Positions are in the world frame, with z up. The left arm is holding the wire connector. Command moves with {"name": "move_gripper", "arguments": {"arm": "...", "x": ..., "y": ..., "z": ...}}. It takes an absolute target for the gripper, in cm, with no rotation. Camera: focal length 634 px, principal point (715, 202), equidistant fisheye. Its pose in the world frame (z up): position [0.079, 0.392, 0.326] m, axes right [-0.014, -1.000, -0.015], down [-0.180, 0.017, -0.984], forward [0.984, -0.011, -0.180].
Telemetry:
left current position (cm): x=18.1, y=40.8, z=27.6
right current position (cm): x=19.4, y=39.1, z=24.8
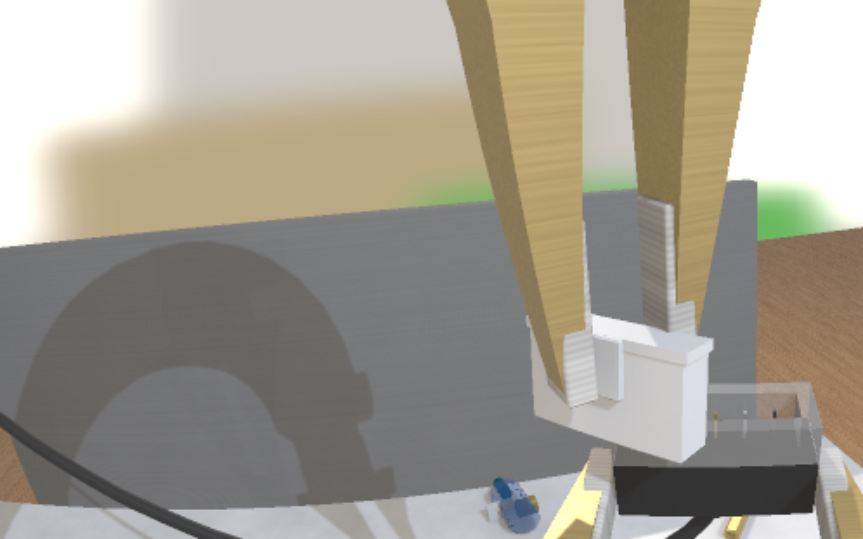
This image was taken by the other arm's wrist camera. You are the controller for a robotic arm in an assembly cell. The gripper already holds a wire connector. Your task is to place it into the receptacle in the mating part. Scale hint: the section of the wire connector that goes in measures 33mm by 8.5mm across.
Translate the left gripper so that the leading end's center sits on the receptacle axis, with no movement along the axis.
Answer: {"name": "move_gripper", "arguments": {"arm": "left", "x": 19.2, "y": 38.9, "z": 27.7}}
